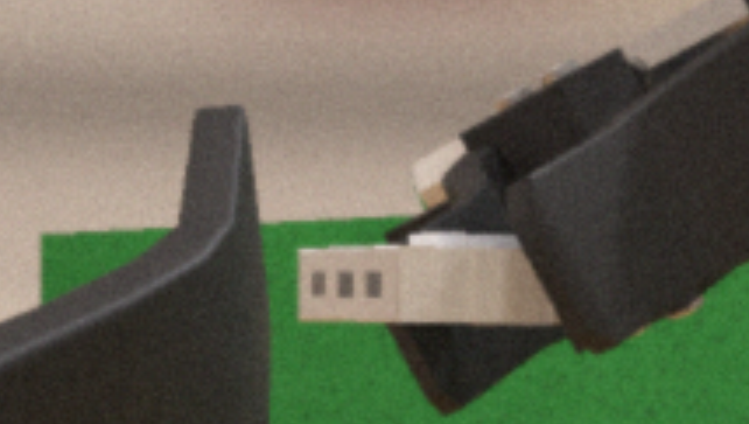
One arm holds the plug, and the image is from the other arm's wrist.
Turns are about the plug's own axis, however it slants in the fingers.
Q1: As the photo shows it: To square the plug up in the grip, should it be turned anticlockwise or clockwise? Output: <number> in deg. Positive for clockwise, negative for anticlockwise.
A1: -20
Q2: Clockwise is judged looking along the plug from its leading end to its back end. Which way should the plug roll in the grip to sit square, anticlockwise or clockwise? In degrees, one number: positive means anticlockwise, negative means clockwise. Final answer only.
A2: 20
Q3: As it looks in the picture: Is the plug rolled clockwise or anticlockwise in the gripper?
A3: Clockwise
